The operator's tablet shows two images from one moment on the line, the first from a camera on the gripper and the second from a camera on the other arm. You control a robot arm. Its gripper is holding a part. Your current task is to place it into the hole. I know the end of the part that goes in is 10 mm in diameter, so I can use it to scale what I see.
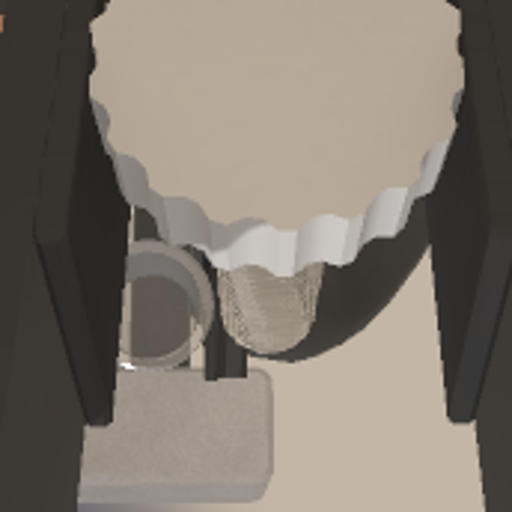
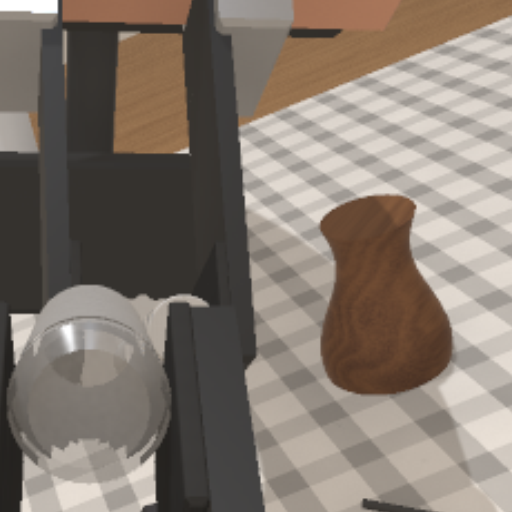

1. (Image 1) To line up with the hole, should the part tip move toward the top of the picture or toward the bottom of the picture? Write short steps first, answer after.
Leading end at (268, 308), hole at (148, 304)
Gap along the axis ≈ 5.2 mm
Pushed straight in, it lands at (264, 311)
Its miss has a component of 5.9 px toward the bottom of the picture
Scale that way ≈ 9.33 px/mm
Offset = 5.9 / 9.33 = 0.6 mm
=> Up

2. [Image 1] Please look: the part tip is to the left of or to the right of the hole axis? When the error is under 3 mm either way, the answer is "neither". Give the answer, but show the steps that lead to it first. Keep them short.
Leading end at (268, 308), hole at (148, 304)
Gap along the axis ≈ 5.2 mm
Pushed straight in, it lands at (264, 311)
Its miss has a component of 116.4 px to the right
Scale that way ≈ 9.3 px/mm
Offset = 116.4 / 9.3 = 12.5 mm
=> Right

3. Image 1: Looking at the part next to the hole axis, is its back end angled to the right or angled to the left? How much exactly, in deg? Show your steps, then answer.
Leading end at (268, 308)
50 mm back along its center line: (277, 80)
If it were straight, that would be at (332, 268)
The difference has a component of 52.1 px to the left
At about 15.52 px/mm, that's 52.1 / 15.52 = 3.4 mm
Its back end leans asin(3.4 / 50) = 4° that way, so its leading end points to the right
=> Left, 4°

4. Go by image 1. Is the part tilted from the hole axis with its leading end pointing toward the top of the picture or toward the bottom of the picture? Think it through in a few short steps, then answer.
Leading end at (268, 308)
50 mm back along its center line: (277, 80)
If it were straight, that would be at (332, 268)
The difference has a component of 191.2 px toward the top of the picture
At about 15.4 px/mm, that's 191.2 / 15.4 = 12.4 mm
Its back end leans asin(12.4 / 50) = 14° that way, so its leading end points toward the bottom of the picture
=> Down
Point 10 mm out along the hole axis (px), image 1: (146, 299)
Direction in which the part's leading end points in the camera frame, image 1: [-0.02, 0.40, 0.92]
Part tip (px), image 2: (184, 331)
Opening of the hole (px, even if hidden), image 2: (89, 341)
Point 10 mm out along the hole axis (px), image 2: (89, 330)
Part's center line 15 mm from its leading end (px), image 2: (166, 343)
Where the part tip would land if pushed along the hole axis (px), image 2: (188, 336)
